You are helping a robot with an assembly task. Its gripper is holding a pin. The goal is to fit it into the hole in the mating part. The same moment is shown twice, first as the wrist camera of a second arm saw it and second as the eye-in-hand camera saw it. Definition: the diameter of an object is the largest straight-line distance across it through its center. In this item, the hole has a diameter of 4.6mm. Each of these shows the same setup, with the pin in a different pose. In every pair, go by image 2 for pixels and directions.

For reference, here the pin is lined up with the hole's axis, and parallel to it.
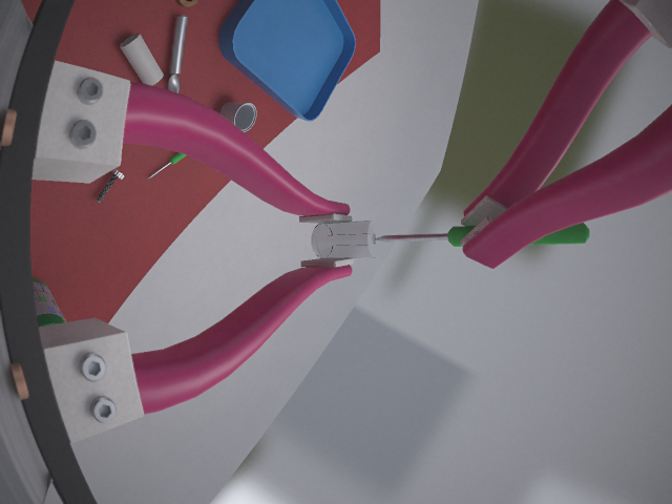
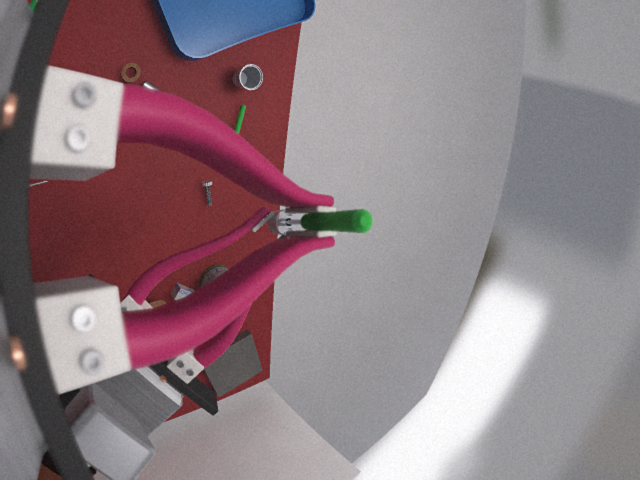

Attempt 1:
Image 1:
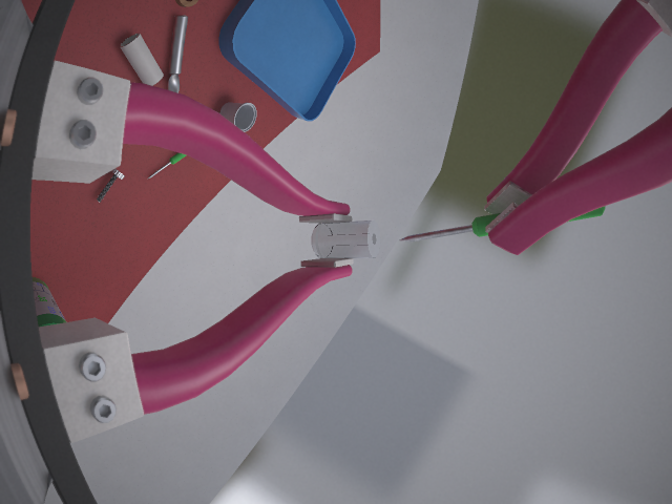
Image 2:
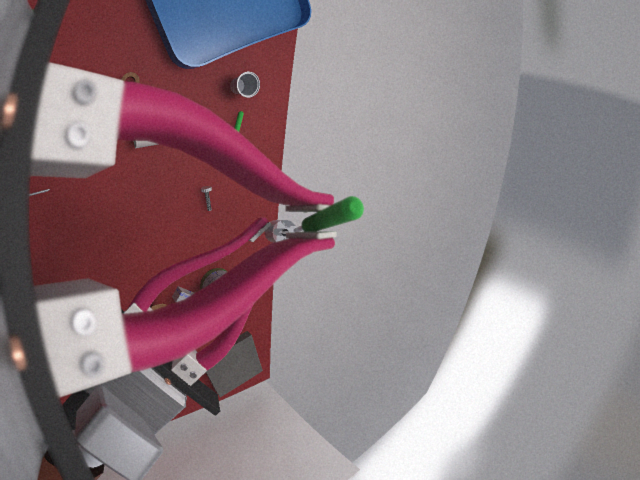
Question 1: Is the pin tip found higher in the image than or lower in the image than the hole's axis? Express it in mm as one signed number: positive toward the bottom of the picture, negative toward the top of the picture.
-1

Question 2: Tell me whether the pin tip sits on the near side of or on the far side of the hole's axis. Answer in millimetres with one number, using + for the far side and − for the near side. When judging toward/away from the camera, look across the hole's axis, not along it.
3

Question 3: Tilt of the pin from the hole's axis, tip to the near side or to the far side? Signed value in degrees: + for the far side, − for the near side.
5
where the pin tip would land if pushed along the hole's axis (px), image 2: [289, 230]
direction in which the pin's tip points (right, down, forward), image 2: [-0.30, 0.07, 0.95]
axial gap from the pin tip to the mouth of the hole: 10 mm

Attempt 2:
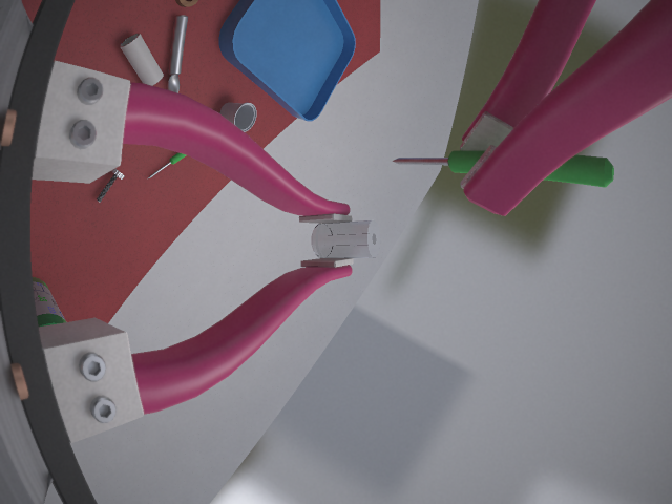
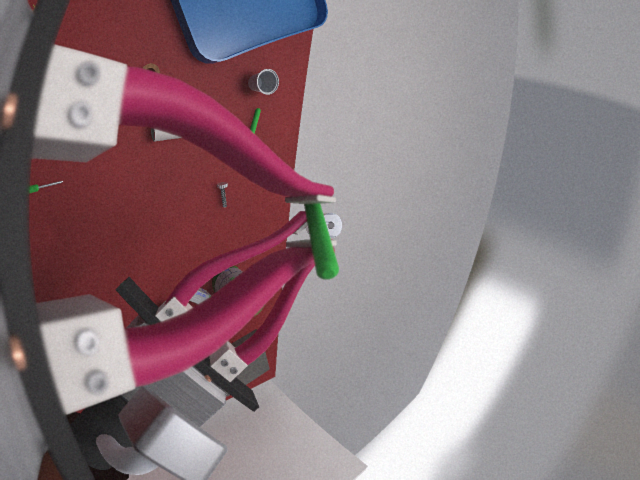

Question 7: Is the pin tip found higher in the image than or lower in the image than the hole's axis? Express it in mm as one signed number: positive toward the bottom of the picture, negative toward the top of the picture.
-28

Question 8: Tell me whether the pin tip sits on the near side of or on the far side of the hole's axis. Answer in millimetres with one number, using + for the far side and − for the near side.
-15

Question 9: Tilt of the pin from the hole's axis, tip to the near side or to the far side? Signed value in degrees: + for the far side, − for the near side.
20
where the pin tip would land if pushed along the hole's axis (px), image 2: [301, 183]
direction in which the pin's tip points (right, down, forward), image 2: [-0.12, -0.51, 0.85]
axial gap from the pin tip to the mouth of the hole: 9 mm

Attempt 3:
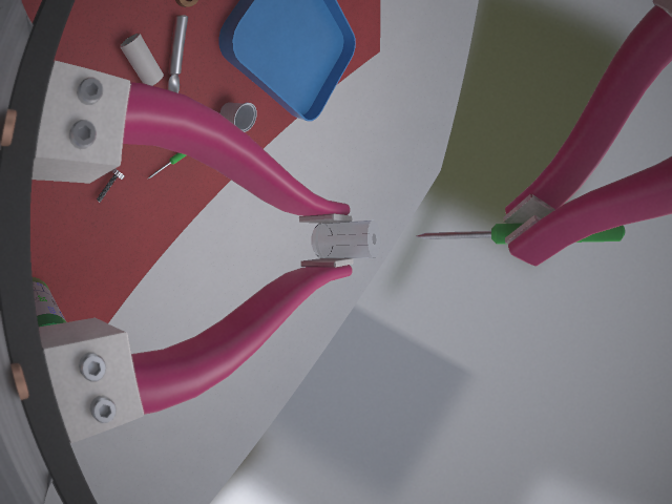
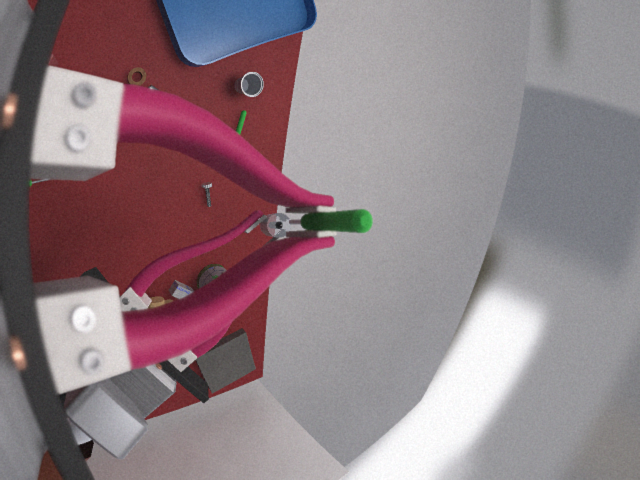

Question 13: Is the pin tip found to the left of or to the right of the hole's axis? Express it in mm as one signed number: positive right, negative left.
1

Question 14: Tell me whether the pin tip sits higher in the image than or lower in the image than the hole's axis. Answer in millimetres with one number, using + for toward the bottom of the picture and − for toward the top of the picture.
-2

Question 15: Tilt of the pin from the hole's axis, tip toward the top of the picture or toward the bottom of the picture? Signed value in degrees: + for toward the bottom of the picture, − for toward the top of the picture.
0
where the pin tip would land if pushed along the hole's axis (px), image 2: [281, 222]
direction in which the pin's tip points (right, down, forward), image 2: [-0.38, -0.04, 0.93]
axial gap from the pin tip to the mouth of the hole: 17 mm
